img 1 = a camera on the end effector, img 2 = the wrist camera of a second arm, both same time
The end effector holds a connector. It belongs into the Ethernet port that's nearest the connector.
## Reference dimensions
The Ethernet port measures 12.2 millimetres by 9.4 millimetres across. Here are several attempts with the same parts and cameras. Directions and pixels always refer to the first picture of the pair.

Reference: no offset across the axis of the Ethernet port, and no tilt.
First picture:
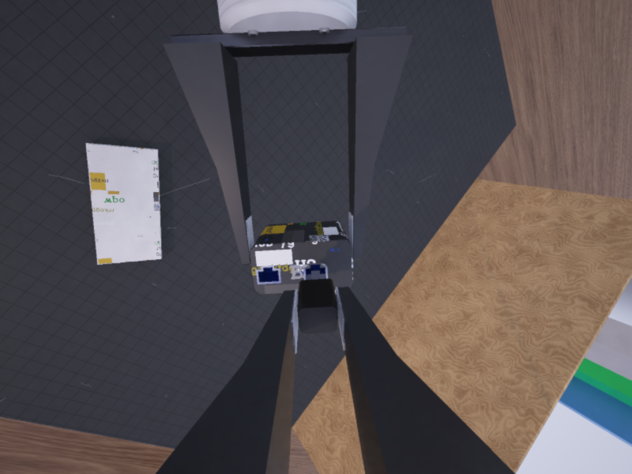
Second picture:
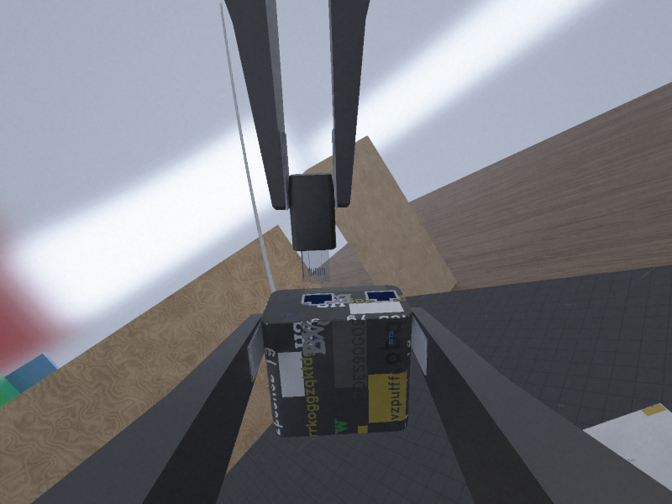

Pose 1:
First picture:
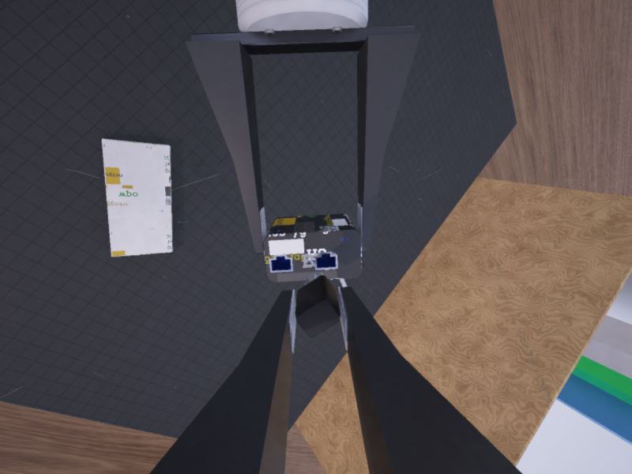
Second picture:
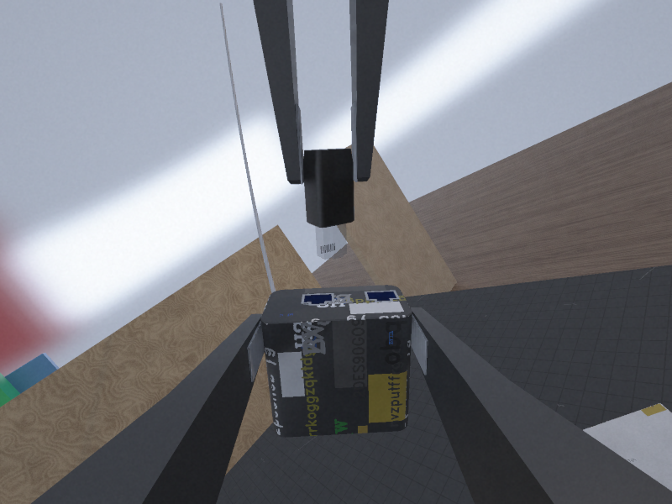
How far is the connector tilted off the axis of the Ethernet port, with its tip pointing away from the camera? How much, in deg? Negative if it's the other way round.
+3

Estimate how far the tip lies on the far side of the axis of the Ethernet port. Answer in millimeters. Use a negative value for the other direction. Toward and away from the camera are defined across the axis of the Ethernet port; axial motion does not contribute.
+5
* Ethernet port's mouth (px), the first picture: (326, 262)
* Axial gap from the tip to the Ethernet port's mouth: 18 mm

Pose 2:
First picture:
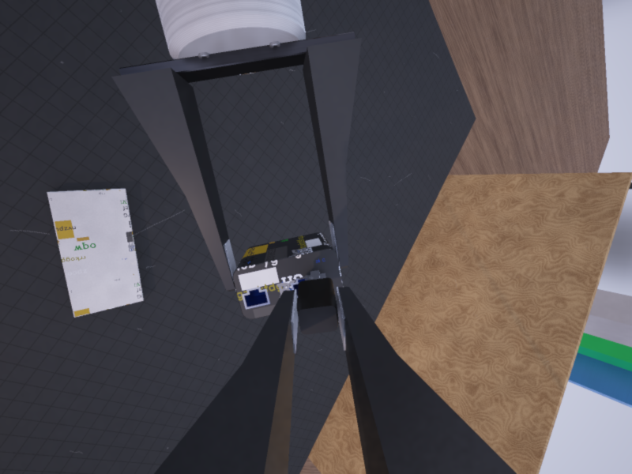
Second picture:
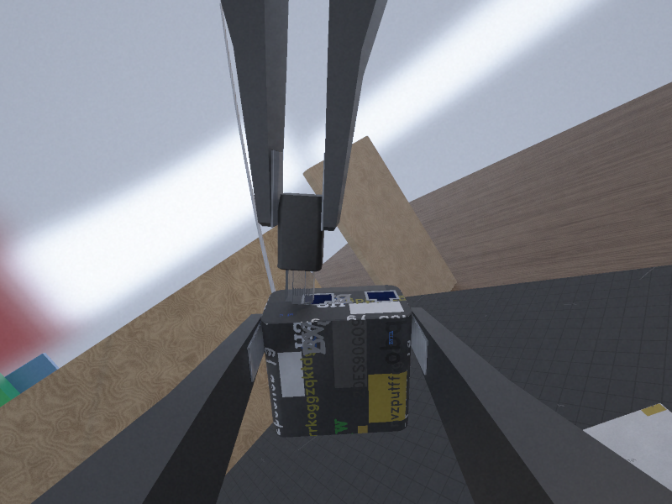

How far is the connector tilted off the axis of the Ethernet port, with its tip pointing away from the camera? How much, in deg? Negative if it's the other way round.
-3

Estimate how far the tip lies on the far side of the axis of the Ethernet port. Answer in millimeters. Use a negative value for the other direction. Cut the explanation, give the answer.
-4
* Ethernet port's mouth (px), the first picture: (304, 288)
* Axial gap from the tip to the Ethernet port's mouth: 2 mm
